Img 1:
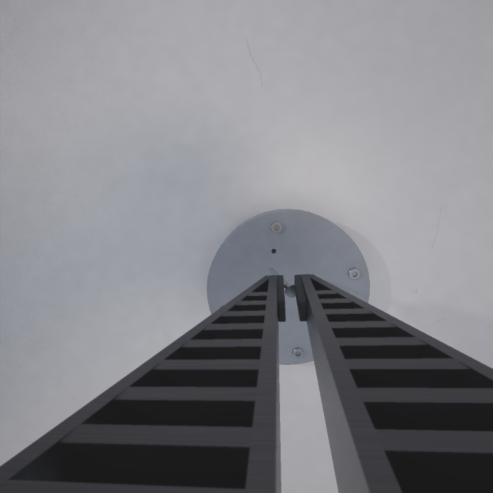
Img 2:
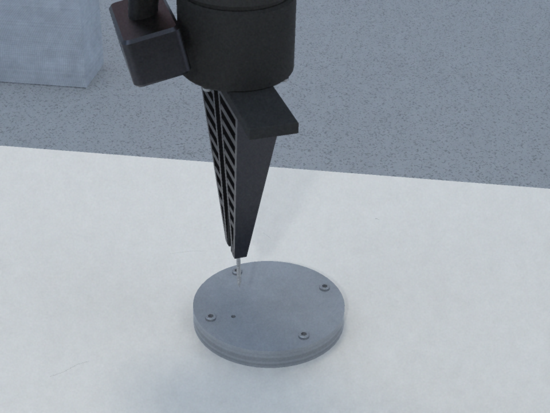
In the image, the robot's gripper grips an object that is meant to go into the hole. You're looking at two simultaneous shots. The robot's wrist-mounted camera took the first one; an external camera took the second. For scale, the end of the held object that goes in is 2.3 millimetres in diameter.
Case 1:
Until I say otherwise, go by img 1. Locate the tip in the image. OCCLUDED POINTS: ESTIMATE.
[269, 268]

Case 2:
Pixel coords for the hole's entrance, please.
[273, 251]

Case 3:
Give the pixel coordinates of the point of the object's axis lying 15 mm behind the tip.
[279, 278]

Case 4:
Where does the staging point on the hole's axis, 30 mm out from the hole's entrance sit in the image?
[277, 267]

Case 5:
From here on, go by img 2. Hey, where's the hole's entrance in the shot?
[233, 316]

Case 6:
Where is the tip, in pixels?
[239, 287]

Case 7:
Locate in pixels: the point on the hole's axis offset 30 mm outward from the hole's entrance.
[233, 273]

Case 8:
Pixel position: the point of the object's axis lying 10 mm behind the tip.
[238, 270]

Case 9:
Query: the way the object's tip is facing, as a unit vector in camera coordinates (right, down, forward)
[0.02, 0.96, 0.26]

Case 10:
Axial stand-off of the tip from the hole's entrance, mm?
22 mm

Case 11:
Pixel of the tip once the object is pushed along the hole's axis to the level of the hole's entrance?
[239, 319]

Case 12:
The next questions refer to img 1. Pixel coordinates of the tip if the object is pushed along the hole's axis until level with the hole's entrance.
[267, 256]

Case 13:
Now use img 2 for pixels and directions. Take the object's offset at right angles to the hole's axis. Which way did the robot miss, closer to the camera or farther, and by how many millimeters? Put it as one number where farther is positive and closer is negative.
-3 mm

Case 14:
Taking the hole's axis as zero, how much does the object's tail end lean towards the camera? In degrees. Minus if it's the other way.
-16

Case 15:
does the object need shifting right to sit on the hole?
no

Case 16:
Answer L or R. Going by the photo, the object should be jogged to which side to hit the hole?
L
